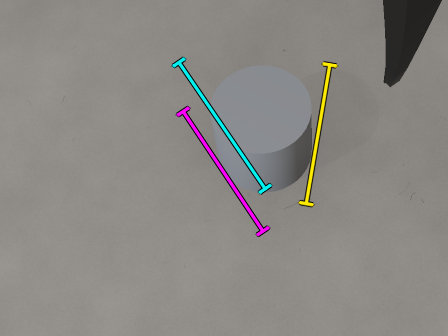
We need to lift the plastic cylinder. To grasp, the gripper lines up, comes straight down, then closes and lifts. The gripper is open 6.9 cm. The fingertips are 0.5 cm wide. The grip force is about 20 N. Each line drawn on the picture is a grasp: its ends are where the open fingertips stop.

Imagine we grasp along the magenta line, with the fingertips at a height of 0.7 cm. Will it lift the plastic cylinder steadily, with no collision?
No
